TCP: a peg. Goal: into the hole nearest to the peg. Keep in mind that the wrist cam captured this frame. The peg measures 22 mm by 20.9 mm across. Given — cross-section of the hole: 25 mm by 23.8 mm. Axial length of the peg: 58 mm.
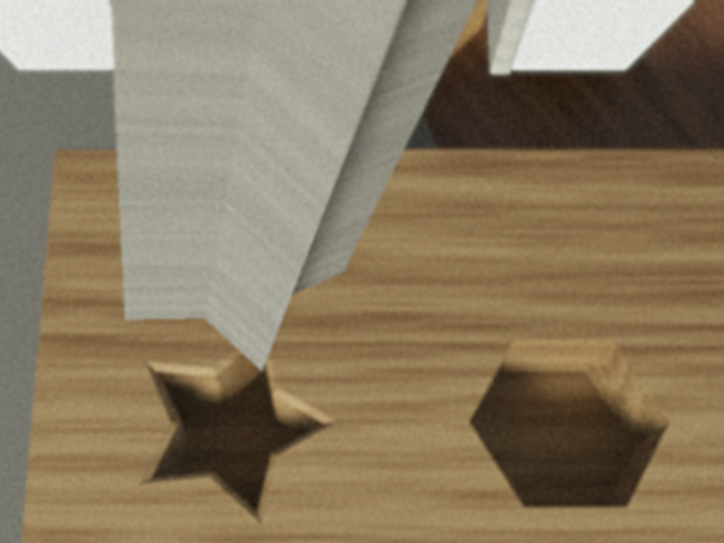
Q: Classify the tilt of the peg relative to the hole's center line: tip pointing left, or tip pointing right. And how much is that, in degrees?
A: left, 10.7°
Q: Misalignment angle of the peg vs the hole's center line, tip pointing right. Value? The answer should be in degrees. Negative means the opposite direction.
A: -10.7
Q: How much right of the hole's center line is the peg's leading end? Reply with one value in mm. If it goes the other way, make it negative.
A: +5.0
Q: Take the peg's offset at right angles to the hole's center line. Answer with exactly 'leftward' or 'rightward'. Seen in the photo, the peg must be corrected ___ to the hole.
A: leftward
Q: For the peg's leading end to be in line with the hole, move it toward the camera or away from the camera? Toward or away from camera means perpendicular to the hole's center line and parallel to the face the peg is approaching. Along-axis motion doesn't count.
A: toward
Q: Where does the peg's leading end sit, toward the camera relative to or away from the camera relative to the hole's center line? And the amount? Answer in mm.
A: away, 4.2 mm
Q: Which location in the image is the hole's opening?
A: (229, 421)
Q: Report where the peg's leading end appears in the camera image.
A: (227, 261)
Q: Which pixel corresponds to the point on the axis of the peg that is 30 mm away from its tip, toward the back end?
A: (268, 59)
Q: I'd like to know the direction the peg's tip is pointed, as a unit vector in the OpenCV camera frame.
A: [-0.19, 0.26, 0.95]
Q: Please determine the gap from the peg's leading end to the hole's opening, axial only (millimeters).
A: 38.9 mm
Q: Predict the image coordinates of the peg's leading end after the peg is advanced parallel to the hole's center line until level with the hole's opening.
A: (255, 384)
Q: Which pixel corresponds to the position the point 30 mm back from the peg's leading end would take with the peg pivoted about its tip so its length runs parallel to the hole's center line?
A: (180, 58)
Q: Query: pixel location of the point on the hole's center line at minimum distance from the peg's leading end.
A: (188, 313)
